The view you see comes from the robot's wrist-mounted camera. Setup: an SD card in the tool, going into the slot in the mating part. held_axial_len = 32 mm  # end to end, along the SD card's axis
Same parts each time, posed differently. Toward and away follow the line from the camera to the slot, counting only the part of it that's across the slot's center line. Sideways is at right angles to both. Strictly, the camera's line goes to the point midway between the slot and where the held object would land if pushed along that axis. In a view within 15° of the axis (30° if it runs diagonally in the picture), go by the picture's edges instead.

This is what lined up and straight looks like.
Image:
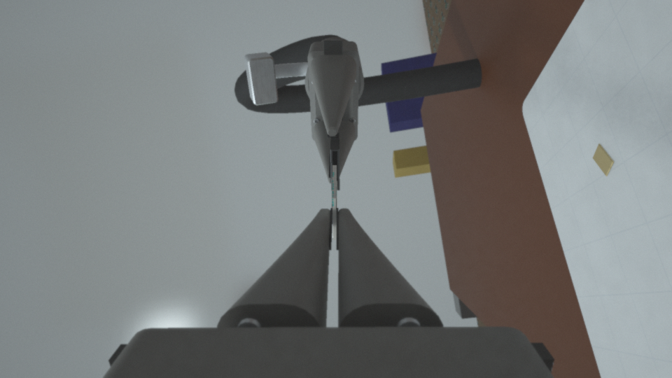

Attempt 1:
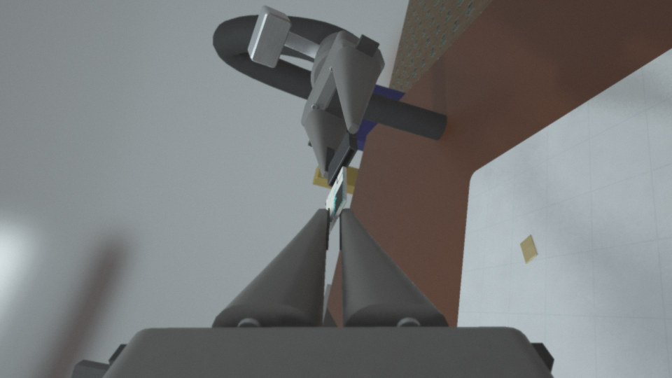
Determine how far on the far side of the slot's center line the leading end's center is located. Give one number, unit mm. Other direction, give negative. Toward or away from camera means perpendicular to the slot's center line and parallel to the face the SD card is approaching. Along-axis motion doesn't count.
7
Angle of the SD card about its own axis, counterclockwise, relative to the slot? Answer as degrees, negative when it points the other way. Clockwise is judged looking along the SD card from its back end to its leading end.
4
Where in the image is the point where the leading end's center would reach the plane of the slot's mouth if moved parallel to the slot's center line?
(335, 178)
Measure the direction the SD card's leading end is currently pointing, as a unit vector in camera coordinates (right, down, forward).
[0.02, -0.53, 0.85]

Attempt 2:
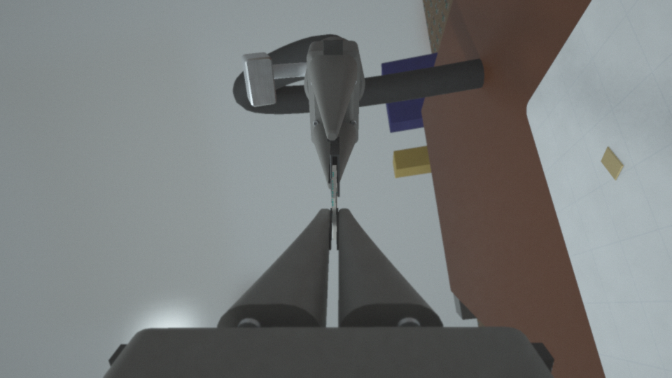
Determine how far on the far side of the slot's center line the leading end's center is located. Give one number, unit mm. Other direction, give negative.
2
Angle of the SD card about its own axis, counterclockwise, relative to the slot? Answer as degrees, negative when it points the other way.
1
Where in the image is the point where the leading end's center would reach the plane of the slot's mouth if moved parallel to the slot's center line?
(335, 180)
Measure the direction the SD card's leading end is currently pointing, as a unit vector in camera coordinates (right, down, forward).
[0.01, -0.53, 0.85]

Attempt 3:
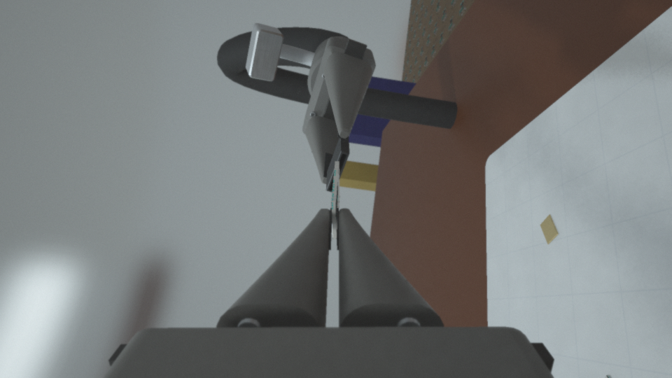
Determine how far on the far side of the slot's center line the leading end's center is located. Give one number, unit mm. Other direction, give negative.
-2
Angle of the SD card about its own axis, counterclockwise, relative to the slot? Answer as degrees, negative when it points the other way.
19
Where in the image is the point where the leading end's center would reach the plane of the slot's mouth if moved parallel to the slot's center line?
(337, 169)
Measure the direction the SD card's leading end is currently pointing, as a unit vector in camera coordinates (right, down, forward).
[0.06, -0.63, 0.77]

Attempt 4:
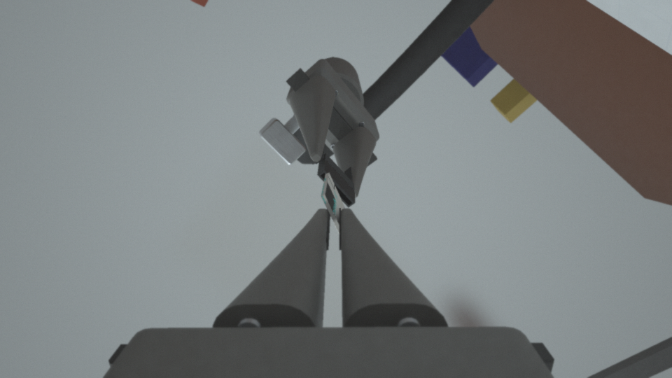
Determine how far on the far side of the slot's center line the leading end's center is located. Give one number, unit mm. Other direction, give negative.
0
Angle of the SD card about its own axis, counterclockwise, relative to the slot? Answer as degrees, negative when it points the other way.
-16
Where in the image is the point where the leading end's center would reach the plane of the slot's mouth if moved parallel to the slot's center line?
(336, 189)
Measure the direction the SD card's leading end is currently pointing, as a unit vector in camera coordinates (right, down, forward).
[0.04, -0.36, 0.93]

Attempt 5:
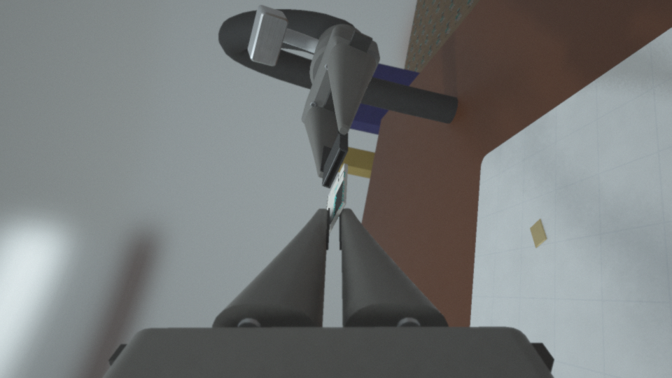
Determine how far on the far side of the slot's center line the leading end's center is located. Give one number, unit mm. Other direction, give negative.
0
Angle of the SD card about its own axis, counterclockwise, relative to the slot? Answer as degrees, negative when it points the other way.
0
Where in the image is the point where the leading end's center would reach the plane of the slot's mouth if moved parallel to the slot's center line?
(338, 169)
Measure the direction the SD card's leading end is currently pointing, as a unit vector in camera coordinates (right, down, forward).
[0.06, -0.61, 0.79]

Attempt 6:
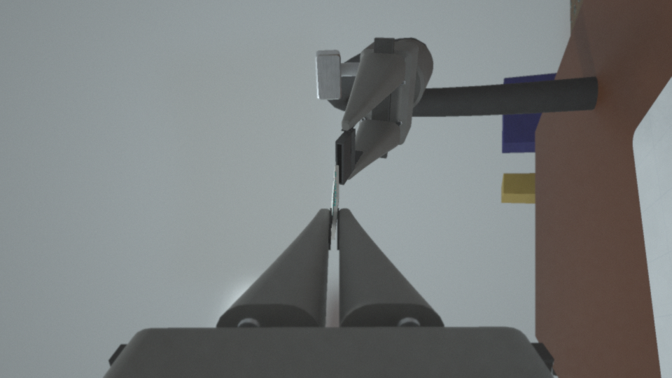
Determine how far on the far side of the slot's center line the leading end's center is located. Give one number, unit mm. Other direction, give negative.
2
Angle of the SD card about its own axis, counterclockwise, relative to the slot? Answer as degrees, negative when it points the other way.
-5
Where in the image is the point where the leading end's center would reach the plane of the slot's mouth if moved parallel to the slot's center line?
(344, 171)
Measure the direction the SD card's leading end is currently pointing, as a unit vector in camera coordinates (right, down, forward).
[0.01, -0.53, 0.85]

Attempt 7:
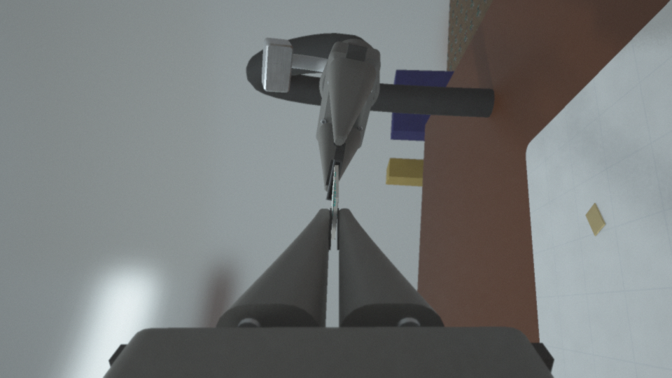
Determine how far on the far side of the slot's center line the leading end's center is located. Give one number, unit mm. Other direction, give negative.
-2
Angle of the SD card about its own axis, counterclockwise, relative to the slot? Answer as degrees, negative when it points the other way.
6
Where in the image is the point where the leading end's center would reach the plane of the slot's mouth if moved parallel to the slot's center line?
(336, 178)
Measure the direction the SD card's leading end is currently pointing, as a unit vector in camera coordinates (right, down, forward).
[0.01, -0.53, 0.85]
